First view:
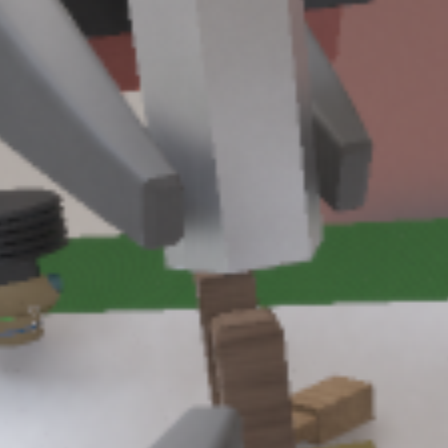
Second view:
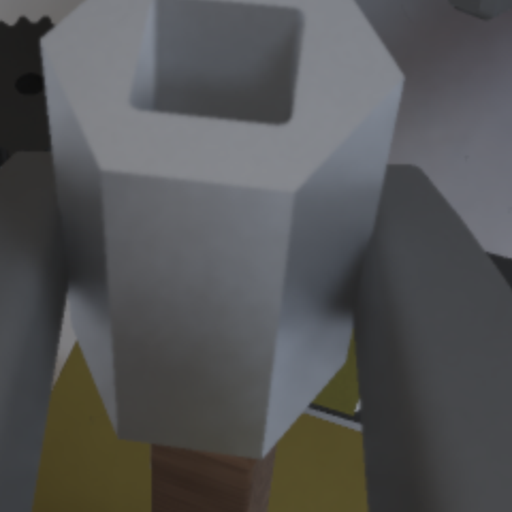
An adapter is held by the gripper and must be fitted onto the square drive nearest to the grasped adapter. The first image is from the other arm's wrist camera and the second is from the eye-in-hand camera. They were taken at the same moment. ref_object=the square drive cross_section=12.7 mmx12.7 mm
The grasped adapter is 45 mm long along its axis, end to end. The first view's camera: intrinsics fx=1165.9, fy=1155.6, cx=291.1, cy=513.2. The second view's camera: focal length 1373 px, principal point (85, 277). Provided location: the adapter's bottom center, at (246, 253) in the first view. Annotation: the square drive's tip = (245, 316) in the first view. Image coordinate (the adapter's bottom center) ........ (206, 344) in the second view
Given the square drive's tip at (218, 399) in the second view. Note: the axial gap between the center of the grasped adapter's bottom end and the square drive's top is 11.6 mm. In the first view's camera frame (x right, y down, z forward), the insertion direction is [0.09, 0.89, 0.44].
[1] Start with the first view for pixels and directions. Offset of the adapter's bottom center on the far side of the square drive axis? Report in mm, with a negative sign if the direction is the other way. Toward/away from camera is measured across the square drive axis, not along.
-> 0.5

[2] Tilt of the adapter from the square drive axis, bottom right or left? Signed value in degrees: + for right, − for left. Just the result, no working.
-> 0

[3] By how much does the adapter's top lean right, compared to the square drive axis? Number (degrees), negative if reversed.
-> 0

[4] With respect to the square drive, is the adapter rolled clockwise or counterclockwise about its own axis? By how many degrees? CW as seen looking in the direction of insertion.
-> counterclockwise, 12 degrees

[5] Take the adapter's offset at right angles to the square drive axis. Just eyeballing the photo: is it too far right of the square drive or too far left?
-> It's too far right.

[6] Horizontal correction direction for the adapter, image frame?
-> left

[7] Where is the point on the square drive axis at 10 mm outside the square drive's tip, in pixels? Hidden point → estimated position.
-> (238, 263)

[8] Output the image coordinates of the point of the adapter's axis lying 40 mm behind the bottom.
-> (219, 16)

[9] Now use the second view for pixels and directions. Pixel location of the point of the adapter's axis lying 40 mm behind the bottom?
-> (217, 98)

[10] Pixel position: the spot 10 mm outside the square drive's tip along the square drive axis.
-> (221, 354)

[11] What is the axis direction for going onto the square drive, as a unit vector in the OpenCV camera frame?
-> [0.05, 0.56, 0.82]

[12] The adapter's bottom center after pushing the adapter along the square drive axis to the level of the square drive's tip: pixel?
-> (204, 397)

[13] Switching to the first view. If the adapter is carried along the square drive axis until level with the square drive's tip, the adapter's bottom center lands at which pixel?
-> (253, 315)
